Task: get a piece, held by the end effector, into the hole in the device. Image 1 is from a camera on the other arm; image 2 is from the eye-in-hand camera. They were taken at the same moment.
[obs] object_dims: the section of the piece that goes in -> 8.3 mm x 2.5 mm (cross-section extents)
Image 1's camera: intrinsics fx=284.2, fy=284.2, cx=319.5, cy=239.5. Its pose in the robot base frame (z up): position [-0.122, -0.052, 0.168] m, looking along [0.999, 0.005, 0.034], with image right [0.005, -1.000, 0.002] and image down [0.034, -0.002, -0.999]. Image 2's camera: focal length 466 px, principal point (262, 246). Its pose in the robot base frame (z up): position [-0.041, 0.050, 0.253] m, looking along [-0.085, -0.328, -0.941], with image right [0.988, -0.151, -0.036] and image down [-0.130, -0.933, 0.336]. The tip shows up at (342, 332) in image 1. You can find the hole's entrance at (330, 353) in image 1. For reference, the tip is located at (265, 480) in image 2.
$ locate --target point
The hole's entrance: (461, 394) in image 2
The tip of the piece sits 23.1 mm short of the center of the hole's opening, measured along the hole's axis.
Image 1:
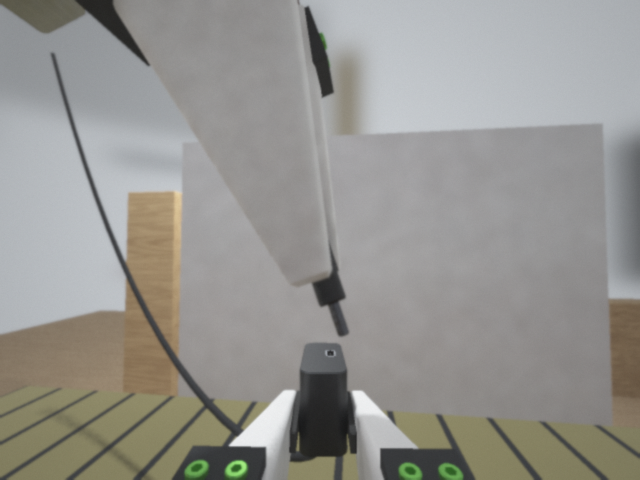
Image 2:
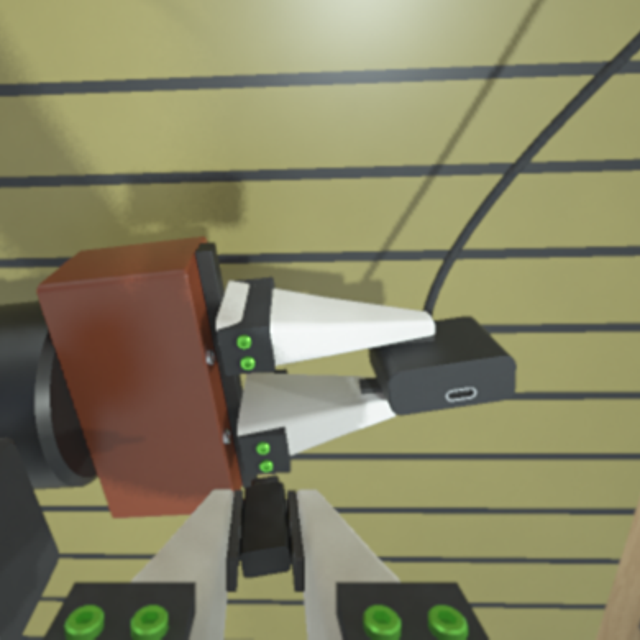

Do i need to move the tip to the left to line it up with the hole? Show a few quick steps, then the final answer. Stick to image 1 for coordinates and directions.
Tip at (342, 332), hole at (330, 353)
Gap along the axis ≈ 23.1 mm
Pushed straight in, it lands at (343, 446)
Its miss has a component of 11.1 px to the right
Scale that way ≈ 3.1 px/mm
Offset = 11.1 / 3.1 = 3.6 mm
Final answer: yes
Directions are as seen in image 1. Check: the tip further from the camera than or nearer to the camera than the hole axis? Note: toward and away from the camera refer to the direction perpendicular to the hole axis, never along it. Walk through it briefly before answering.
Image 1: tip at (342, 332), hole at (330, 353)
Image 2: tip at (265, 480), hole at (461, 394)
Let g be the gap along the axis, d the offset away from image 1's camera, and s the offset to the right in image 1
s ≈ 3.6 mm
In image 1 it looks 4.2 mm out along the axis: 0.96 g + 0.27 d = 4.2
In image 2 it looks -59.2 mm across the axis (right is positive): 0.87 d - 0.5 s = -59.2
Solving: g = 22.9 mm, d = -66.0 mm
Final answer: nearer
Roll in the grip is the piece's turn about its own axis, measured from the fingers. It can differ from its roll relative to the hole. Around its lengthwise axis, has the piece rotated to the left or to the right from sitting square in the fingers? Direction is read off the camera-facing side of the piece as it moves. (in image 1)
right
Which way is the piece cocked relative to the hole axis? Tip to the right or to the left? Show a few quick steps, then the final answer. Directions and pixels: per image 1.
Tip at (342, 332)
10 mm back along its center line: (327, 287)
If it were straight, that would be at (342, 285)
The difference has a component of 14.9 px to the left
At about 4.56 px/mm, that's 14.9 / 4.56 = 3.3 mm
Its back end leans asin(3.3 / 10) = 19° that way, so its tip points to the right
Final answer: right
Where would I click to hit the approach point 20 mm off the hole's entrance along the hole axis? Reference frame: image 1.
(330, 306)
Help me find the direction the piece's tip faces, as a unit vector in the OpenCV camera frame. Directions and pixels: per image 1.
[0.32, 0.94, -0.11]
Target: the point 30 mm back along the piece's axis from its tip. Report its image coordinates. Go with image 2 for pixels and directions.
(265, 549)
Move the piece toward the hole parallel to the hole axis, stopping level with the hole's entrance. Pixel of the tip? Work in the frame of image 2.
(262, 424)
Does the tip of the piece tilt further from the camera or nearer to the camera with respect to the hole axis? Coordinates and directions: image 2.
further
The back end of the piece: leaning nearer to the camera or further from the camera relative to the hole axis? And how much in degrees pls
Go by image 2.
nearer, 19 deg
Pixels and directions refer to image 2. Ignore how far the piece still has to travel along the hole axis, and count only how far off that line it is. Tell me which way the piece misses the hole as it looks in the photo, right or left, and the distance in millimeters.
Left, 65.0 millimeters
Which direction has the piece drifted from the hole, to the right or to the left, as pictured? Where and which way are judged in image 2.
It has drifted to the left.
